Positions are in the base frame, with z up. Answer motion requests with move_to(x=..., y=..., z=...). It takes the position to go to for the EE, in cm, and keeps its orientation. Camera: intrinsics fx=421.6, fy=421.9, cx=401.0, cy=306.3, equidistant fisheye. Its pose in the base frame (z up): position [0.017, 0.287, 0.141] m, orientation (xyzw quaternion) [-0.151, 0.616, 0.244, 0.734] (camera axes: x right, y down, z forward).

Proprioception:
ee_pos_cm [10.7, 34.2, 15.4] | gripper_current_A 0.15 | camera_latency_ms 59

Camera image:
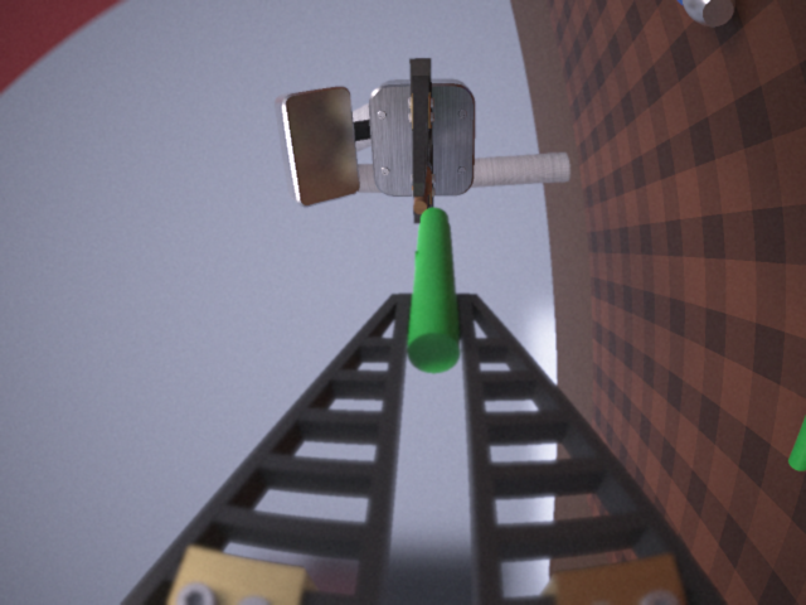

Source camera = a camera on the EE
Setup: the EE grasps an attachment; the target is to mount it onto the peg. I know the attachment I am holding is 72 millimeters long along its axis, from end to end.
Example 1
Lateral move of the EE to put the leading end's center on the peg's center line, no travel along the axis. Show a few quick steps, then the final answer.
Now at [10.7, 34.2, 15.4]
Move by [0.0, -0.4, 0.5]
x: 10.7 + 0.0 = 10.7
y: 34.2 - 0.4 = 33.8
z: 15.4 + 0.5 = 15.9
Final answer: move_to(x=10.7, y=33.8, z=15.9)
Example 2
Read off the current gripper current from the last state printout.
0.15 A
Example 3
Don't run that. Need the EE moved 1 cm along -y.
move_to(x=10.7, y=33.2, z=15.4)
